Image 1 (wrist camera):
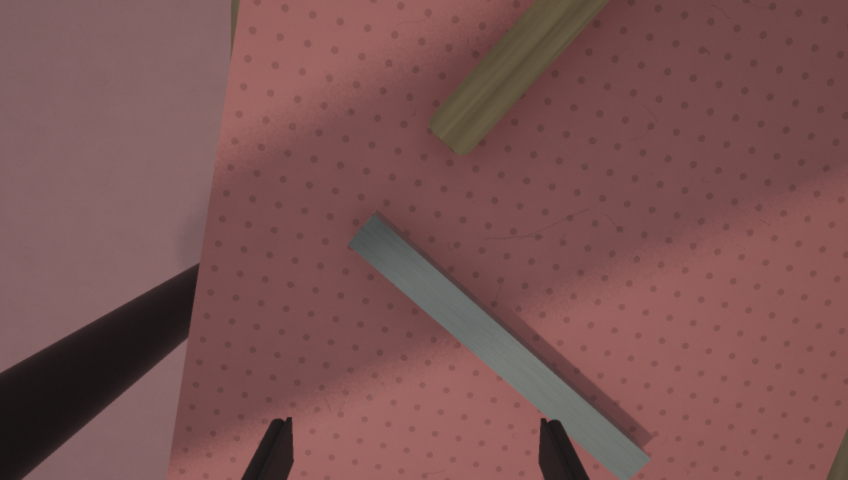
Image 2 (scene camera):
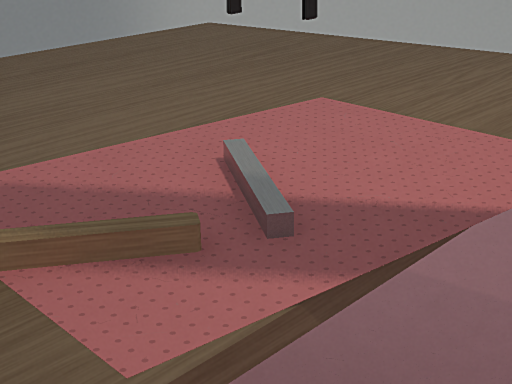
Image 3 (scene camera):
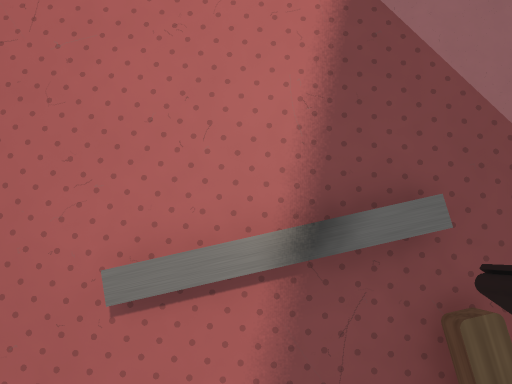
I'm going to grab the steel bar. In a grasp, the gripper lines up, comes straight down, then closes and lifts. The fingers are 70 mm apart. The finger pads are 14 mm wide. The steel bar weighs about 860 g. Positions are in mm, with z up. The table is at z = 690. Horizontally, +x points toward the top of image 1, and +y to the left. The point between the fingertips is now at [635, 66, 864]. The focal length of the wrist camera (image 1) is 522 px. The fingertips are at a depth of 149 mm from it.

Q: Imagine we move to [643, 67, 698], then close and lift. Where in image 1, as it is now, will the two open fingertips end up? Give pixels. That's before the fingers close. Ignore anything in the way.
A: [357, 269] and [475, 270]

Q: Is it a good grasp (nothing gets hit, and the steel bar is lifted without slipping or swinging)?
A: No.

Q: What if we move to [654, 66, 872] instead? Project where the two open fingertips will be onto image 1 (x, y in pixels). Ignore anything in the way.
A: [282, 390] and [549, 391]

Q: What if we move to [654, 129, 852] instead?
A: [89, 358] and [324, 360]

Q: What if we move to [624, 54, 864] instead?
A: [339, 473] and [581, 474]

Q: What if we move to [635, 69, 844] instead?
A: [299, 404] and [517, 405]

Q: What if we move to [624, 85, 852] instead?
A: [243, 450] and [469, 450]
